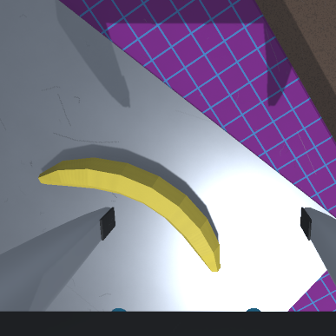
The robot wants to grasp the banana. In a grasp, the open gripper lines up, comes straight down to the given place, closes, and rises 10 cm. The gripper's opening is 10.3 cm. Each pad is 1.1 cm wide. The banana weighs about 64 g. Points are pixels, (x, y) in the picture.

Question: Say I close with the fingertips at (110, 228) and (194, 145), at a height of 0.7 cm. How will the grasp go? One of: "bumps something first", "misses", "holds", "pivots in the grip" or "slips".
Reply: holds
